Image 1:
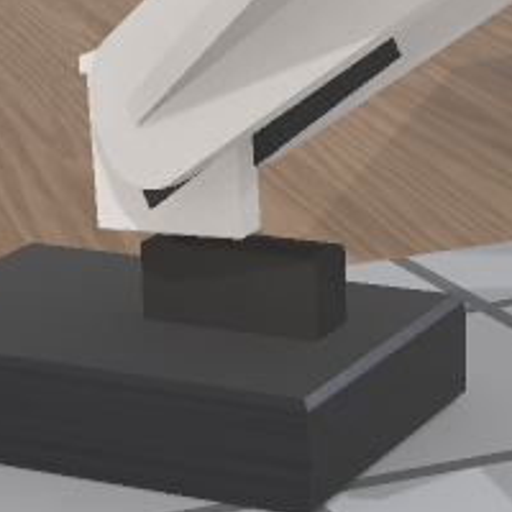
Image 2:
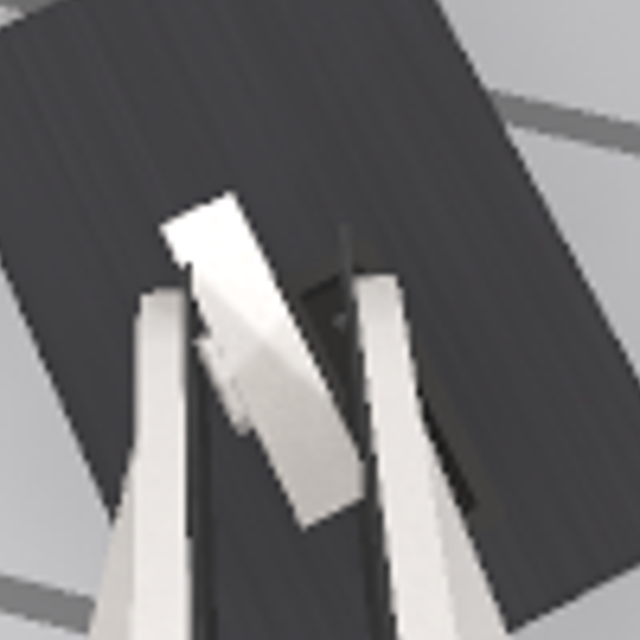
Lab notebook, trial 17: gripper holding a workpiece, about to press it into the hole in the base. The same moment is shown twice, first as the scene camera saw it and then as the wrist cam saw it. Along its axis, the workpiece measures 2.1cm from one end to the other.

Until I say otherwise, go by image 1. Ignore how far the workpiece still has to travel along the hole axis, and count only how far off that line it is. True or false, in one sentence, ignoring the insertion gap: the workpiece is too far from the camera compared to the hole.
False, it is not too far from the camera.

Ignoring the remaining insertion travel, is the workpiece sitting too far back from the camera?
No.

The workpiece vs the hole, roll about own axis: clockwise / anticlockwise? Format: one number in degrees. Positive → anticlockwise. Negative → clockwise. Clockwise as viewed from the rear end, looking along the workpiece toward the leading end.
0

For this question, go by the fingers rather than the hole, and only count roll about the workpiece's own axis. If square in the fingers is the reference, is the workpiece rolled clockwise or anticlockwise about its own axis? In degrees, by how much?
anticlockwise, 22°
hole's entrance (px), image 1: (242, 243)
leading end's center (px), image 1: (179, 229)
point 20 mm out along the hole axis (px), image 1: (237, 77)
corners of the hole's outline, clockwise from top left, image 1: (158, 240), (179, 229), (327, 246), (307, 258)
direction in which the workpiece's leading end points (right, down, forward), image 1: [0.07, 0.99, 0.15]
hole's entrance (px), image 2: (386, 398)
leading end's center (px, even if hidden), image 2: (274, 386)
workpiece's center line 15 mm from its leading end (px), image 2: (268, 364)
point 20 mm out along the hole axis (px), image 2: (404, 382)
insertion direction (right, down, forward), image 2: [0.01, 0.31, 0.95]
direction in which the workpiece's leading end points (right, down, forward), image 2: [0.04, 0.34, 0.94]
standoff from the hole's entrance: 3.1 mm
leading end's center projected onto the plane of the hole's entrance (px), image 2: (274, 388)
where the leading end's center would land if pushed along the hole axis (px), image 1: (179, 256)

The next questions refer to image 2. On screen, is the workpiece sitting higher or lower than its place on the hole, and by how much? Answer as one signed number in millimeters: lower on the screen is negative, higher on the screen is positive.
+0.7 mm

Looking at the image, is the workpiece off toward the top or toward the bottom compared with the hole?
It's off toward the top of the image.
